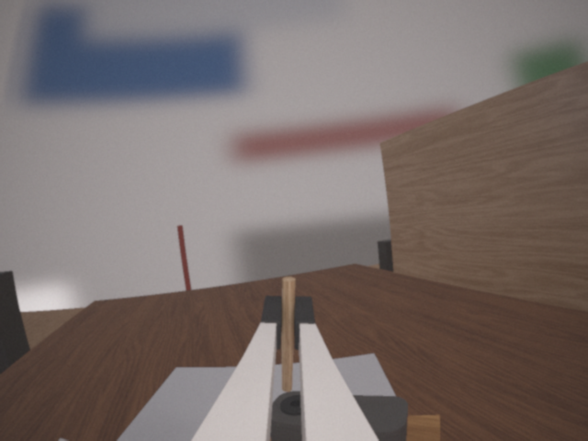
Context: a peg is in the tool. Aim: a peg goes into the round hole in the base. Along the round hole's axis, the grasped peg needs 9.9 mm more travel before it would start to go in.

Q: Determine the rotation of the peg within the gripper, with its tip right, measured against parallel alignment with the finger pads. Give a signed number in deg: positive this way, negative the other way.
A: 0

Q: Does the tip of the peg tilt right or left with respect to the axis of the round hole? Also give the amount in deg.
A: left, 7°

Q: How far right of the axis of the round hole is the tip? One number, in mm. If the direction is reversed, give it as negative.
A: -4.1

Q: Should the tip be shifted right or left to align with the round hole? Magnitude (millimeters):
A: right, 4.1 mm

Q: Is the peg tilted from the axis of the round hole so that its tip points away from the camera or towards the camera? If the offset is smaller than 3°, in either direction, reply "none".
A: away

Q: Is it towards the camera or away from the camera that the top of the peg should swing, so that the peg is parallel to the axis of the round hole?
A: away
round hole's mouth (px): x=296, y=403
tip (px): x=286, y=388
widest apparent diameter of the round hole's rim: 13 px
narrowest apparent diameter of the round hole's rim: 7 px
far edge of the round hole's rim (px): x=296, y=399
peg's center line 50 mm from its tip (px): x=288, y=309
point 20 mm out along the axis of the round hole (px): x=292, y=372
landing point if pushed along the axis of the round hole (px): x=289, y=402
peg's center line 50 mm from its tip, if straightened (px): x=275, y=303
